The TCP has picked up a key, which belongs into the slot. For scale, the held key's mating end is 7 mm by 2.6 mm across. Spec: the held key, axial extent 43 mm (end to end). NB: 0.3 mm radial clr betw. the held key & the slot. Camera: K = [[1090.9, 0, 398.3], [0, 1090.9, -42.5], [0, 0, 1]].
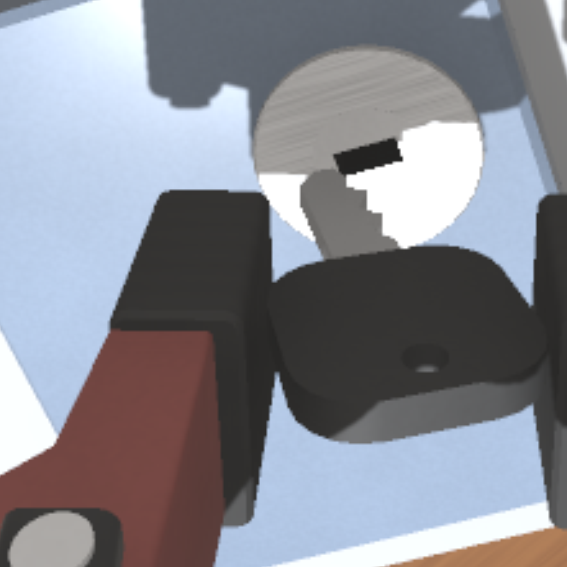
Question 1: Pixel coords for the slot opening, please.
x=368, y=157

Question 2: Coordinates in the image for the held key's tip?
x=324, y=180

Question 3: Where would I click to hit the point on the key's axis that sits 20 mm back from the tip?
x=368, y=264

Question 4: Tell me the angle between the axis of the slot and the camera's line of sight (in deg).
30 degrees

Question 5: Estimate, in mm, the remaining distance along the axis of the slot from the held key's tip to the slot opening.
2.8 mm

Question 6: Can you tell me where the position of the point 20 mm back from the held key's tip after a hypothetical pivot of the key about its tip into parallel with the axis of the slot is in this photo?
x=310, y=288

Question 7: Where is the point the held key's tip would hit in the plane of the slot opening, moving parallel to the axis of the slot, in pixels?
x=326, y=167

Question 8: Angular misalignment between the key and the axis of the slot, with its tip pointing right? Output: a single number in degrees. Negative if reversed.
-16

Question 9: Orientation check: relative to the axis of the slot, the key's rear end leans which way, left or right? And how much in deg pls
Right, 16 degrees

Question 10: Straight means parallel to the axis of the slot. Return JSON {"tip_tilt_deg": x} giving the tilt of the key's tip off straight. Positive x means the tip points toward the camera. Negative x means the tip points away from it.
{"tip_tilt_deg": -8}

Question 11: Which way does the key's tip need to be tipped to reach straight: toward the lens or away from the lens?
Toward the lens, by 8°.

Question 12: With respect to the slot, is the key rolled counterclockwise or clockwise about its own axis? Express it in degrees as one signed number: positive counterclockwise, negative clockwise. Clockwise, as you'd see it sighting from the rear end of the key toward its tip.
-18

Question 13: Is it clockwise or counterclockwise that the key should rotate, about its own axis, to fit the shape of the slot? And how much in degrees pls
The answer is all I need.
Counterclockwise, 18 degrees

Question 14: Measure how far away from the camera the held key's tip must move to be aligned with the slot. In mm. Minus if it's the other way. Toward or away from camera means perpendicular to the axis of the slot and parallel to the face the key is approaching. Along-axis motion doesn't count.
-1.9

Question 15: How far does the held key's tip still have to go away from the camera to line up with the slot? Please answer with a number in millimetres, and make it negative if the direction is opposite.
-1.9

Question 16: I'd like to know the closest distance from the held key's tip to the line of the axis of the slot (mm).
5.1 mm
